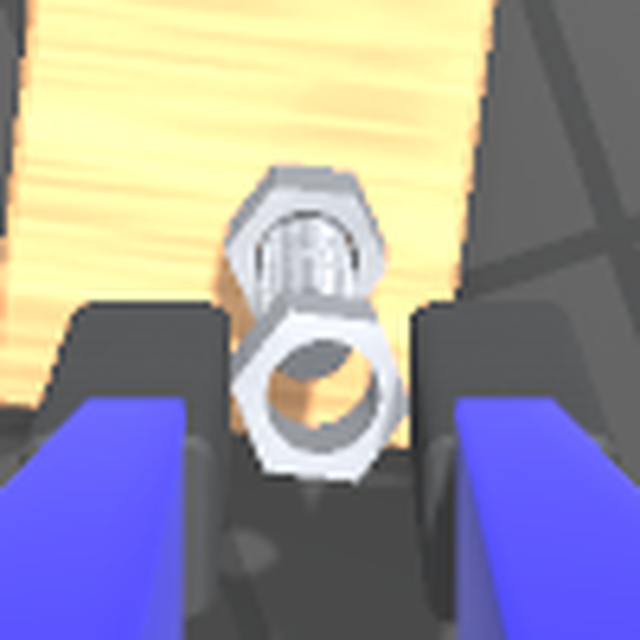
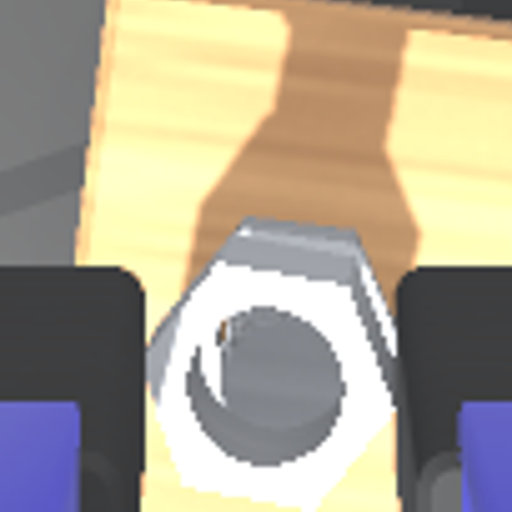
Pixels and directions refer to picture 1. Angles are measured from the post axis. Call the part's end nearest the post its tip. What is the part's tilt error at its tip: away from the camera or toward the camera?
The tip is off by 7° away from the camera.
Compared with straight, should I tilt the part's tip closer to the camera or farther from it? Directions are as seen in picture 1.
Closer to the camera.
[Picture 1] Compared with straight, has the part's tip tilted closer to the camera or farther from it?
Farther from the camera.
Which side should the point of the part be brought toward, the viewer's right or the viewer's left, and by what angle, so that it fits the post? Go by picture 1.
The viewer's right, 5°
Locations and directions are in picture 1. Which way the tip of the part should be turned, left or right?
It should be turned to the right.
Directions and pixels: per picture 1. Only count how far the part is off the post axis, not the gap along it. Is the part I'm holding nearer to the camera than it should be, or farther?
It's farther than it should be.
